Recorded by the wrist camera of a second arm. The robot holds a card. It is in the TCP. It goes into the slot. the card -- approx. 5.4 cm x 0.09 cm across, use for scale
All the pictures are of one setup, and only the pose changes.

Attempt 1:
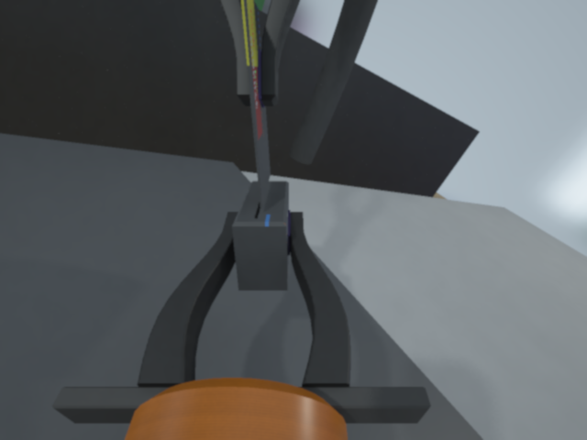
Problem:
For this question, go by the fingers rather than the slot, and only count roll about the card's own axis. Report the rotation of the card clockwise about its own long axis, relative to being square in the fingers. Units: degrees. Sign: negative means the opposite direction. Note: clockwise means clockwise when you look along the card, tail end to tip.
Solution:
-1
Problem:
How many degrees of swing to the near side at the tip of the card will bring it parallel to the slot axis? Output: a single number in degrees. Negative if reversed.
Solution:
1
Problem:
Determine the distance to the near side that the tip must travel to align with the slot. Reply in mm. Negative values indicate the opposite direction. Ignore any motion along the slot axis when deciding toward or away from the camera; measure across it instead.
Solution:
4.8
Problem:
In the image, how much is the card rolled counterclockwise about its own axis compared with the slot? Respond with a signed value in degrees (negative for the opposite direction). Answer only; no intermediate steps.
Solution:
0
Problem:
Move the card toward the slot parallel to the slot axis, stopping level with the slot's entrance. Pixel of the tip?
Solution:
(266, 194)

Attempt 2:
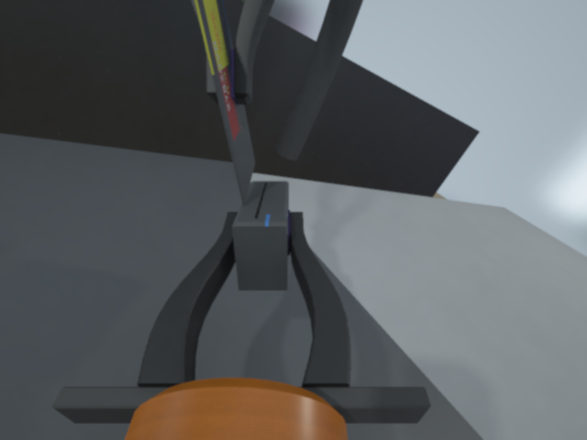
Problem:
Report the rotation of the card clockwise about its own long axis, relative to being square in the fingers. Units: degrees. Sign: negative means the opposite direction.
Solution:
-1
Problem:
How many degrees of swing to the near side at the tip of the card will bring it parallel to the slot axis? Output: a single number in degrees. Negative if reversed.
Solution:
8
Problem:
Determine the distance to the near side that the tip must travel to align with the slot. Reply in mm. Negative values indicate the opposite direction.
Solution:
15.2
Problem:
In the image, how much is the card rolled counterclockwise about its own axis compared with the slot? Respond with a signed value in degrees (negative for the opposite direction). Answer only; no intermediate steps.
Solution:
0
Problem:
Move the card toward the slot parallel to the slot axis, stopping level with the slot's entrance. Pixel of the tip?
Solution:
(250, 189)
